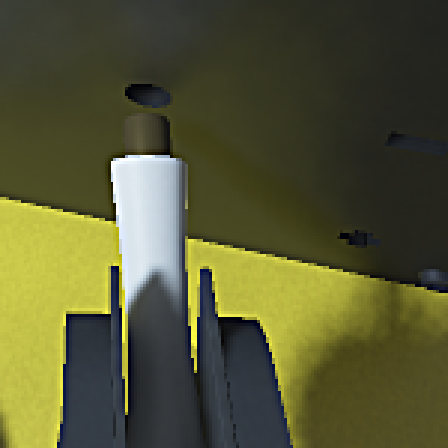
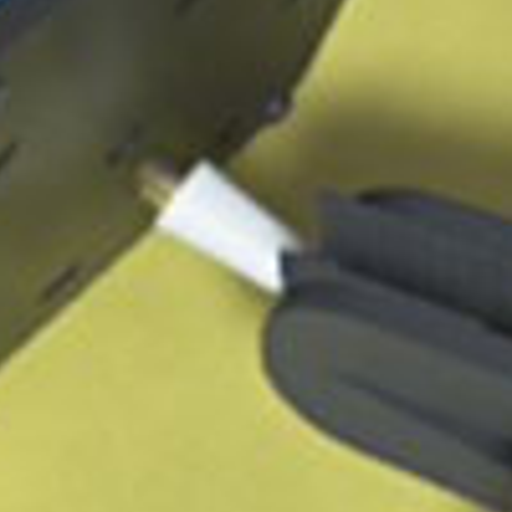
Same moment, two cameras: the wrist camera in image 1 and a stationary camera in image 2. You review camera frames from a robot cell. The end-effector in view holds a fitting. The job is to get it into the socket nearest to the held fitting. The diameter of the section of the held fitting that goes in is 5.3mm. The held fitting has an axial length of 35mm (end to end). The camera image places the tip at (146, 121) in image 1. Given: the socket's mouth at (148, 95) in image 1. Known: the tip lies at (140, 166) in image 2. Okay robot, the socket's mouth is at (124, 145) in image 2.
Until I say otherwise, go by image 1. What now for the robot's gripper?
Tilt the fitting's tail end 10° left and 6° toward the camera, pivoting on its tip. Move the fitting 1.3 mm toward the camera. Then guide it straight in.
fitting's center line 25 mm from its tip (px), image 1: (162, 393)
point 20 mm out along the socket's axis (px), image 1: (127, 288)
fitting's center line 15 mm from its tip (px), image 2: (263, 249)
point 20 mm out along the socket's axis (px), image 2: (275, 268)
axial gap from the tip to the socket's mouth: 2.5 mm
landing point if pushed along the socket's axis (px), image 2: (122, 151)
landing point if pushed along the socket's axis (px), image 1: (148, 100)

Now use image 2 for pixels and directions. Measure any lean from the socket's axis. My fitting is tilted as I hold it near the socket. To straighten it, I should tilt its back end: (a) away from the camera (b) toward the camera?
b
